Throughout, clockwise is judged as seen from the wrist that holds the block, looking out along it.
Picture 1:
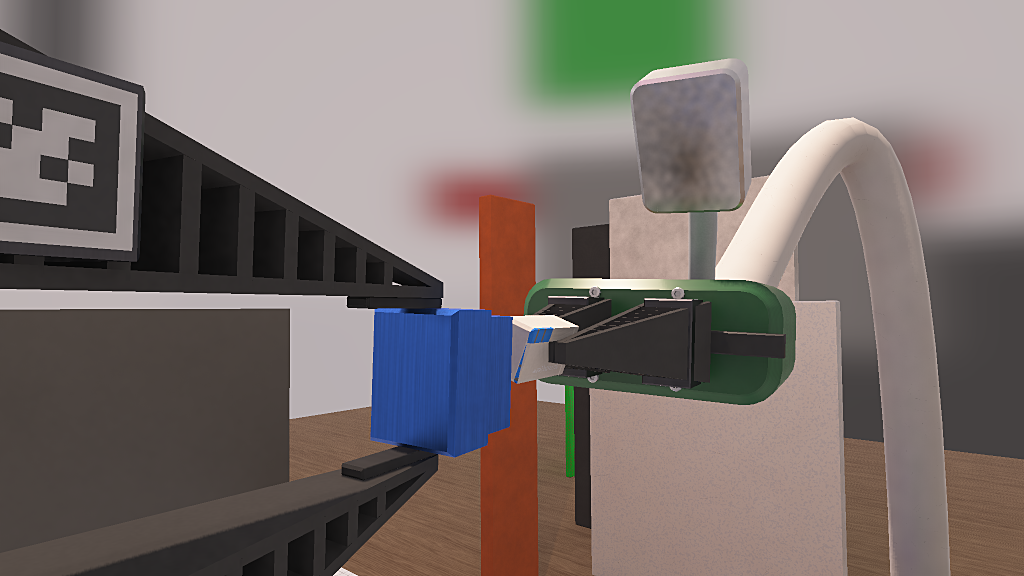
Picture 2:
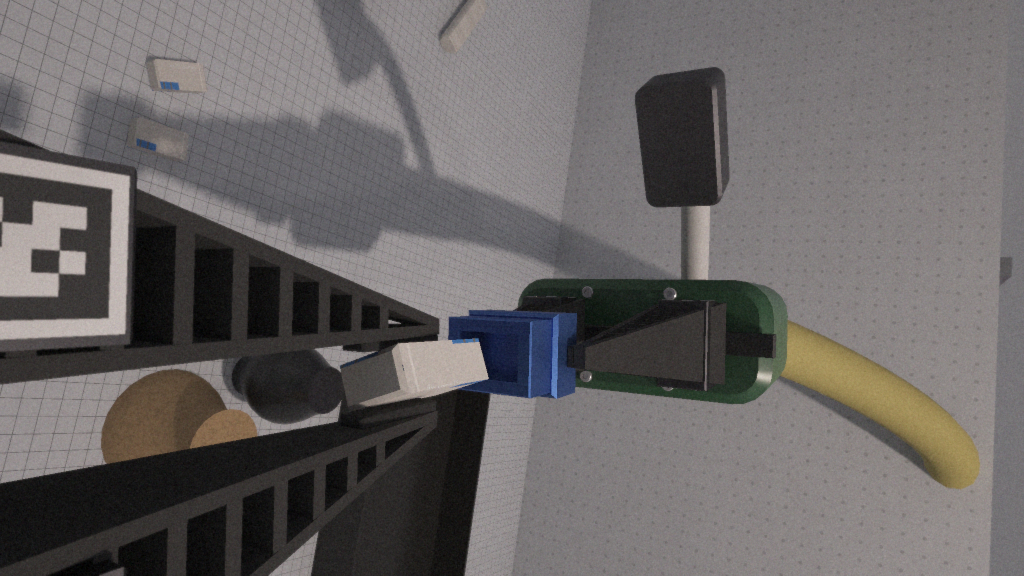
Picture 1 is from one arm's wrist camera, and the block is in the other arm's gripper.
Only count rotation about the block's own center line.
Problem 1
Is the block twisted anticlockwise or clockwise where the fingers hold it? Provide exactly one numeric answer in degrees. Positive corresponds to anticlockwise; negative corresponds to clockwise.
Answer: 20
